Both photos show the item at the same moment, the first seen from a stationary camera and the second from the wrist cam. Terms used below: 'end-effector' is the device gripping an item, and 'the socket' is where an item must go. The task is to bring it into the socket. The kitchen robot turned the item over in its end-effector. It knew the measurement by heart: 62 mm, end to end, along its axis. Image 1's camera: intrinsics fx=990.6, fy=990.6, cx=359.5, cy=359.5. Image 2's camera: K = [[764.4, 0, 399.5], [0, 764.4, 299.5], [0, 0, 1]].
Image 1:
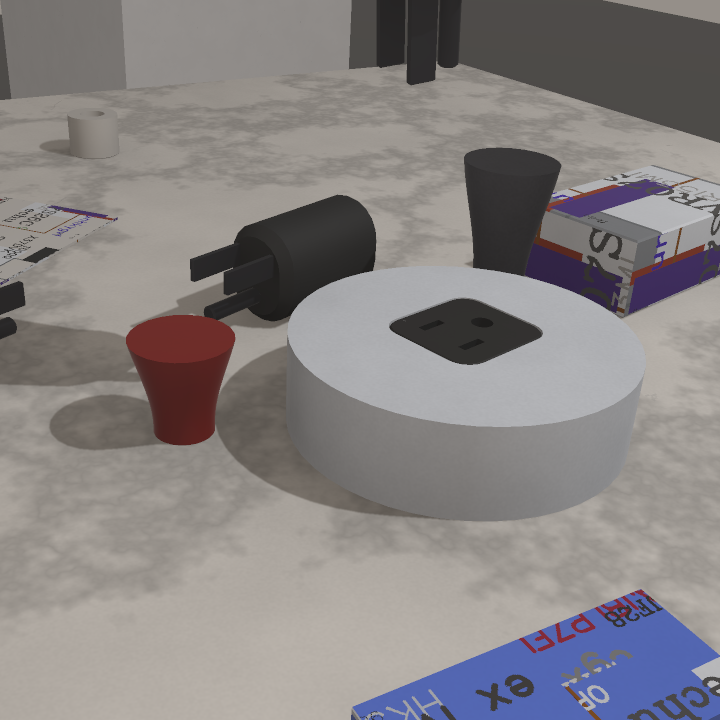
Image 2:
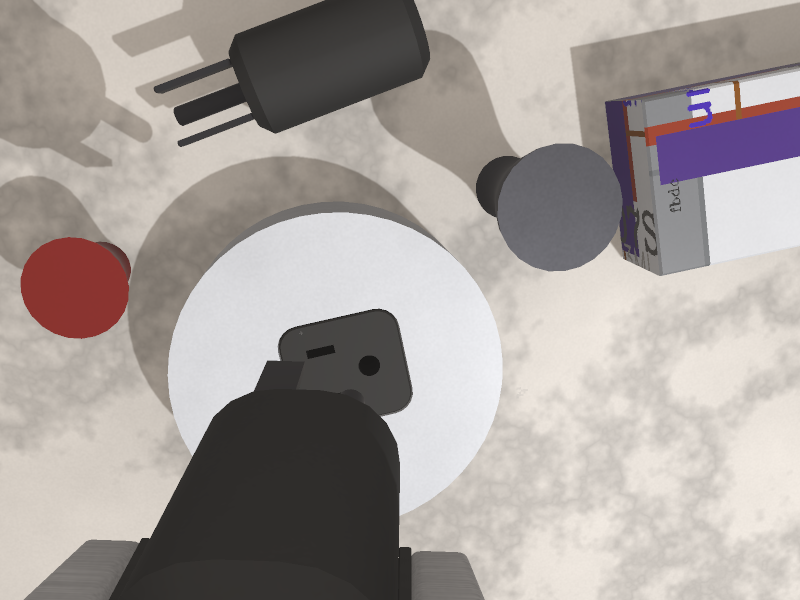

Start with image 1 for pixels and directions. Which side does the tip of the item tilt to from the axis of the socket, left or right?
Right
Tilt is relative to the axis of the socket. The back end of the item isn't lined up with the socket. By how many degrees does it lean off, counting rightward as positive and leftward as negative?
-2.4°
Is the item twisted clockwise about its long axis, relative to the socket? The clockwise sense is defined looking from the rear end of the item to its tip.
Yes
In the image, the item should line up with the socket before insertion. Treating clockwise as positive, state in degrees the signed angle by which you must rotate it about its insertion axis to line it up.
-13.3°
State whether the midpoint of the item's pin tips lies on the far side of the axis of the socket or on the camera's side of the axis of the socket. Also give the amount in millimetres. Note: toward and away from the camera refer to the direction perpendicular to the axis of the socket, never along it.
7.7 mm to the far side
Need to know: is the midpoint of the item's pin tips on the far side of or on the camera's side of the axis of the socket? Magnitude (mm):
7.7 mm to the far side
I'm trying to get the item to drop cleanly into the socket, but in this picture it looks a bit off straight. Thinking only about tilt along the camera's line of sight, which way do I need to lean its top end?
Away from the camera
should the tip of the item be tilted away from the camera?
no
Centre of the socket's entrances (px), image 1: x=465, y=328
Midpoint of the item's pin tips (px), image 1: x=425, y=69
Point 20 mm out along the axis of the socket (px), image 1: x=474, y=250
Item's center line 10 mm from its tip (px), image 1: x=426, y=23
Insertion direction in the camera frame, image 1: [-0.05, 0.88, 0.46]
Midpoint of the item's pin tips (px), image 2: x=316, y=399
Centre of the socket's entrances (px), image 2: x=346, y=370
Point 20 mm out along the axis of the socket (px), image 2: x=349, y=399
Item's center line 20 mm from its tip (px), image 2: x=301, y=459
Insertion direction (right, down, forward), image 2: [-0.11, -0.24, 0.97]
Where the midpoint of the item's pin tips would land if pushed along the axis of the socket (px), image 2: x=316, y=313
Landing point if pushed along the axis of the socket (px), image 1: x=406, y=310
